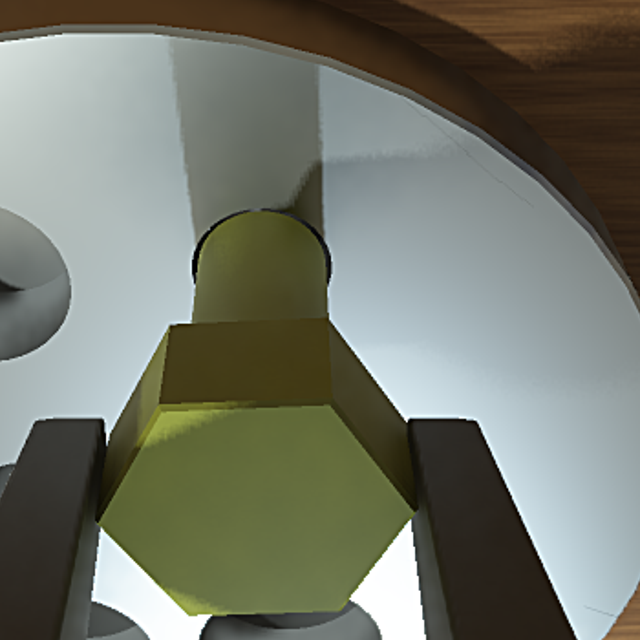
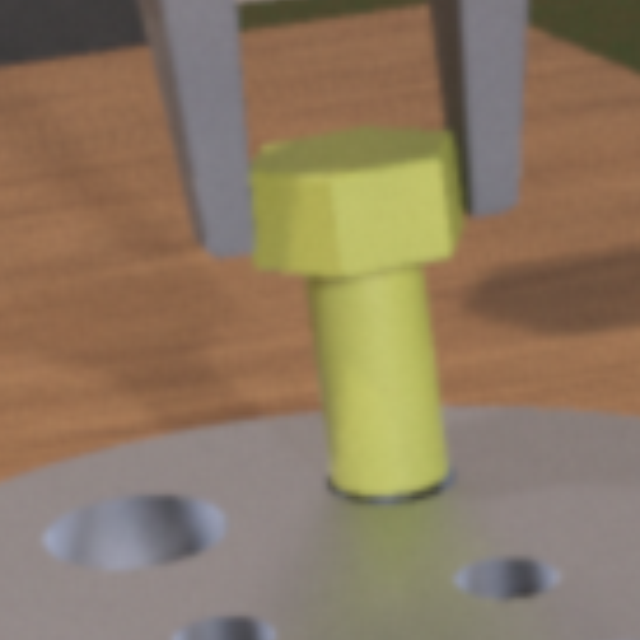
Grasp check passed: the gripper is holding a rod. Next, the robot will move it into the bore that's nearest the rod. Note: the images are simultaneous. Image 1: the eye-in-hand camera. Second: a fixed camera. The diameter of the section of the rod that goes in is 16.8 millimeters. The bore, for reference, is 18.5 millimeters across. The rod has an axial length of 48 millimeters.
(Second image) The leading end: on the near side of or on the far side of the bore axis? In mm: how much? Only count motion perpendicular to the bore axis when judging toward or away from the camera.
0.6 mm to the far side
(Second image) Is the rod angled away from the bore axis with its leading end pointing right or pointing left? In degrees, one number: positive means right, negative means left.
2
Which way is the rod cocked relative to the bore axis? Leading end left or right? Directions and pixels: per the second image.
right
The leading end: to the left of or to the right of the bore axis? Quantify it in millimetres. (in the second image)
0.2 mm left
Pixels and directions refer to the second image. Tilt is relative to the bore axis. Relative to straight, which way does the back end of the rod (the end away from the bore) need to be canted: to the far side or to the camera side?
Camera side
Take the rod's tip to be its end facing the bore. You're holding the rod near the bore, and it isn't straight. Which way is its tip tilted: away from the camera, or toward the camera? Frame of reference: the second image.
toward
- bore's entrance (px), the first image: (261, 269)
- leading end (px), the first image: (261, 267)
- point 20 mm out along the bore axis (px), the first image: (262, 361)
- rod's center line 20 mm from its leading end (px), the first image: (259, 354)
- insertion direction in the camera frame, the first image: [0.00, -0.58, 0.82]
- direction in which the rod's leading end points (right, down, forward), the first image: [0.02, -0.54, 0.84]
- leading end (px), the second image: (389, 473)
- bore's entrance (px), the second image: (391, 478)
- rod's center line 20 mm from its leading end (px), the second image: (372, 339)
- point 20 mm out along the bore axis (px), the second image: (378, 345)
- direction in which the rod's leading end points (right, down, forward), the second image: [0.14, 0.98, 0.10]
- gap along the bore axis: 0.5 mm
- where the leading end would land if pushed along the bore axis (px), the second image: (389, 477)
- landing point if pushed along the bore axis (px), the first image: (261, 265)
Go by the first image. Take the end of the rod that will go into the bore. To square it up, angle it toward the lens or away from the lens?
Toward the lens
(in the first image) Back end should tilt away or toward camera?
away
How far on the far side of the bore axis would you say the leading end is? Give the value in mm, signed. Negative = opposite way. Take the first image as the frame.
-0.6
